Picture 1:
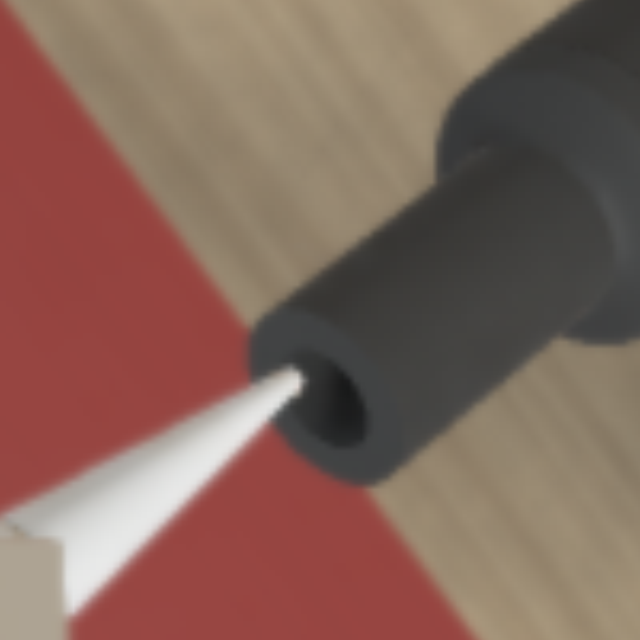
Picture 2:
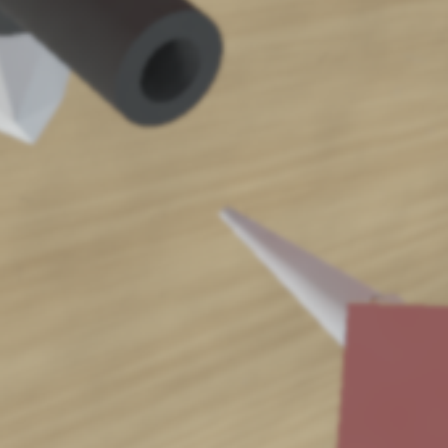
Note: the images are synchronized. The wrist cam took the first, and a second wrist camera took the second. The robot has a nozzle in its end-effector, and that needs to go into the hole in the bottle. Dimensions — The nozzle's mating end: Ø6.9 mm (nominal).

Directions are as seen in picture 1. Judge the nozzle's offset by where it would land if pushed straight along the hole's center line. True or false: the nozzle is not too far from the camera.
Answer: True

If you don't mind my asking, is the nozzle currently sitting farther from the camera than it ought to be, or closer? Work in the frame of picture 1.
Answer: closer

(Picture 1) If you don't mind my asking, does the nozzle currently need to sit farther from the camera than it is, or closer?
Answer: farther

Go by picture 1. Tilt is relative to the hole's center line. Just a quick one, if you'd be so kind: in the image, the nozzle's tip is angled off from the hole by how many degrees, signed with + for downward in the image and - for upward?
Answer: +2°

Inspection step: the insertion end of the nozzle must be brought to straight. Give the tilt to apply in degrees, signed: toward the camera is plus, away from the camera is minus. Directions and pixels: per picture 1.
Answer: -2°

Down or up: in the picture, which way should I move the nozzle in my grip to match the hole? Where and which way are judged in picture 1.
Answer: down

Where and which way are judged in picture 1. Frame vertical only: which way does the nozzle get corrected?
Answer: Toward the bottom
